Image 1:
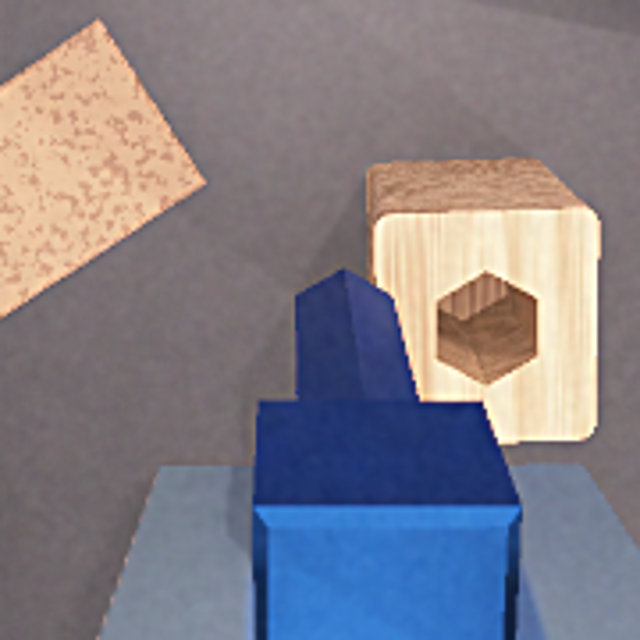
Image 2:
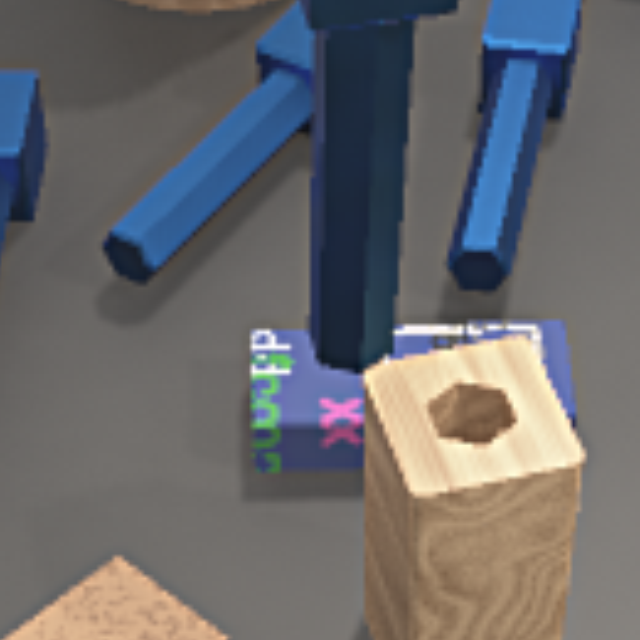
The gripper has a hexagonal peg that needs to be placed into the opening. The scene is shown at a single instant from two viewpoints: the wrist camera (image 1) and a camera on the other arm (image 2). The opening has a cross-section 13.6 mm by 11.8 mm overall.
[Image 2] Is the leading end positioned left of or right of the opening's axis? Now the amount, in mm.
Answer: 16.9 mm left
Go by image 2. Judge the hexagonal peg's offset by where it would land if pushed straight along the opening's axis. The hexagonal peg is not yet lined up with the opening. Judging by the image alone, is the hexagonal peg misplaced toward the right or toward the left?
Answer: Toward the left
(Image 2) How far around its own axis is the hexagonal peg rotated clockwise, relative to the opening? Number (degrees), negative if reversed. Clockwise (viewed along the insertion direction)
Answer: 2.0
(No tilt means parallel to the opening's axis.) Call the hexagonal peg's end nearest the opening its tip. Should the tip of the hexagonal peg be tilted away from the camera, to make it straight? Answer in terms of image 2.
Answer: No
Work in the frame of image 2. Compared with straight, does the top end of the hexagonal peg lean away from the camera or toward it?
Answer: toward
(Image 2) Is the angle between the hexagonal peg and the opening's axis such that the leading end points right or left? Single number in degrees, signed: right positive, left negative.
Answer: -2.3
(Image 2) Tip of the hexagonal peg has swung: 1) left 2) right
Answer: 1
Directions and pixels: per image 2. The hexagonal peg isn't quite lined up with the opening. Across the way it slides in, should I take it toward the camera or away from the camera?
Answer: away
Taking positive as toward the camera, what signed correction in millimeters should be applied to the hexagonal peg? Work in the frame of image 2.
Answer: -1.1 mm
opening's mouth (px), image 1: [486, 329]
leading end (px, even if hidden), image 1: [343, 321]
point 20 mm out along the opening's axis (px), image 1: [503, 368]
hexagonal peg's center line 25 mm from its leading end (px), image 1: [352, 387]
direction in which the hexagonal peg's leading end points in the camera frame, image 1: [0.00, -0.34, 0.94]
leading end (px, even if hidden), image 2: [350, 347]
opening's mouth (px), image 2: [471, 413]
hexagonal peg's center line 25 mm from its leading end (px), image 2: [356, 201]
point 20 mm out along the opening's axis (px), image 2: [477, 302]
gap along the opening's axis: 12.9 mm
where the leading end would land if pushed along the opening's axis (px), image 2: [351, 417]
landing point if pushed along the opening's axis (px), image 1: [342, 299]
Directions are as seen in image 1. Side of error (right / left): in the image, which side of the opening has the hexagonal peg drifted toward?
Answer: Left
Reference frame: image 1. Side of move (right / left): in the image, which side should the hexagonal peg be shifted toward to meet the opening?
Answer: Right
